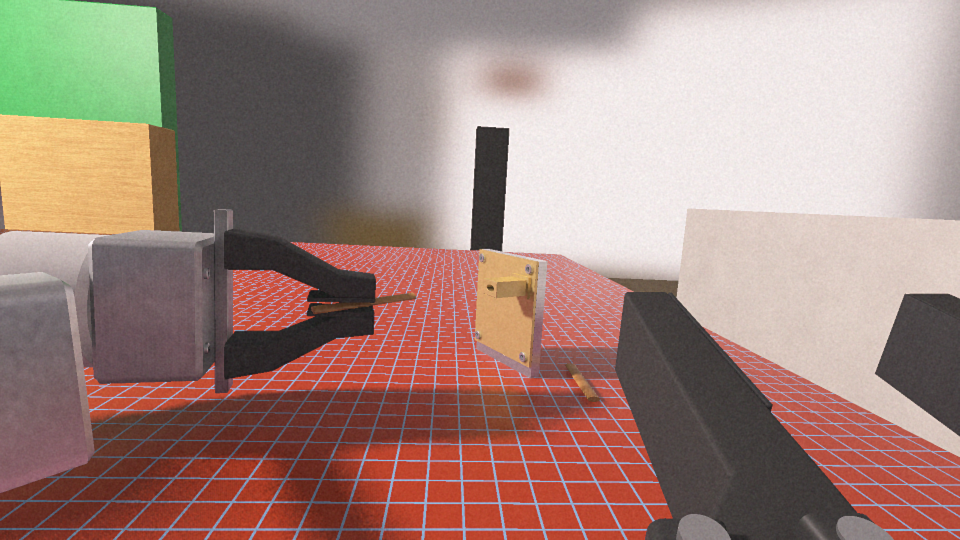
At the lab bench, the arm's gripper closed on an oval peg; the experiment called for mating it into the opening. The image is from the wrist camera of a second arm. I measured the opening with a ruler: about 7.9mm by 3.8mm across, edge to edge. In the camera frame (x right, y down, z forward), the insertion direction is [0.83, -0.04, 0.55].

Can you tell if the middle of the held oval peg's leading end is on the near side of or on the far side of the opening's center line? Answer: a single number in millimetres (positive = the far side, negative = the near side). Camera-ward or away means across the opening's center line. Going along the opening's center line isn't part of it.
2
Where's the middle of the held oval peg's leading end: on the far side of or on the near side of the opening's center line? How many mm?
2 mm to the far side
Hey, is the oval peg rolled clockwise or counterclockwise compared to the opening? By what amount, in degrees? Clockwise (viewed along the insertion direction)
Unclear from this view: probably between 14 degrees clockwise and 22 degrees counterclockwise. A closer look or another angle would help.
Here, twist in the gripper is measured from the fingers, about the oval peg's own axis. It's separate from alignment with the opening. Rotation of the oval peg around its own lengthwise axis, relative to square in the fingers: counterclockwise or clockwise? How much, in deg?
Can't tell exactly from this view: probably between 12 degrees clockwise and 23 degrees counterclockwise. A closer look or another angle would help.
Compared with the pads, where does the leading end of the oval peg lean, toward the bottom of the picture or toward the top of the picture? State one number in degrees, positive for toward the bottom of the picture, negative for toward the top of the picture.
-5
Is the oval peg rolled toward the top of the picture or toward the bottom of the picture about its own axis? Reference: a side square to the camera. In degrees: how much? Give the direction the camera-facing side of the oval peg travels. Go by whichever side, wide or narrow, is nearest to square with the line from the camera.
Hard to tell from this view: somewhere between 2 degrees up and 33 degrees down. A closer look or another angle would help.
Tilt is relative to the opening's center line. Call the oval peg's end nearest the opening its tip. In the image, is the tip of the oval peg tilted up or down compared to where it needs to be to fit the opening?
up
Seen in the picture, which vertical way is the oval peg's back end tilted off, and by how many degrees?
Down, 3°
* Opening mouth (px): (490, 288)
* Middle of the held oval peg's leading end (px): (413, 295)
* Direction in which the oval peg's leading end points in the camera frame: [0.84, -0.10, 0.54]
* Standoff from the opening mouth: 51 mm
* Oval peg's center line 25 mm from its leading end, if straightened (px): (370, 299)
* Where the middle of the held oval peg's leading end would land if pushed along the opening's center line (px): (488, 290)
